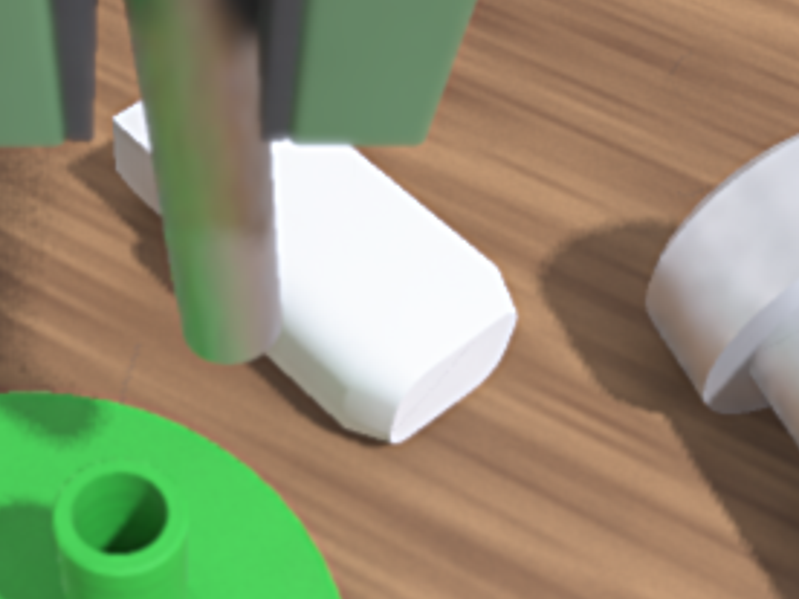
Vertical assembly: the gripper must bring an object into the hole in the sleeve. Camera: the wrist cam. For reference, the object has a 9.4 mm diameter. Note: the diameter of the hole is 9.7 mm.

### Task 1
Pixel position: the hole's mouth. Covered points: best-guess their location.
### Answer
[119, 513]
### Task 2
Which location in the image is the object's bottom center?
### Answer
[231, 323]
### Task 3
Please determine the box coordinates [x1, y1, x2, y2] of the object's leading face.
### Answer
[182, 283, 282, 364]
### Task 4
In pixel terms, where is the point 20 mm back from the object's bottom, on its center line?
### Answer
[210, 137]
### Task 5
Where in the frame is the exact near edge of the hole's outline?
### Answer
[119, 556]
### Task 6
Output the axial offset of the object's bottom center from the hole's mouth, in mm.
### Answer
10.4
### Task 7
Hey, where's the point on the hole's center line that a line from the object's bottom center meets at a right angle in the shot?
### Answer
[114, 447]
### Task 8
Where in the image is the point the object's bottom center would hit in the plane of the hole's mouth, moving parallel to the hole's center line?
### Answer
[227, 396]
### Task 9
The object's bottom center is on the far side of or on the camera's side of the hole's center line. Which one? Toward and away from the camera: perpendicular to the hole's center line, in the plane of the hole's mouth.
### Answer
Far side
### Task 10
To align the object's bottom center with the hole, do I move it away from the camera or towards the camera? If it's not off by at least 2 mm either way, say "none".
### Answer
Towards
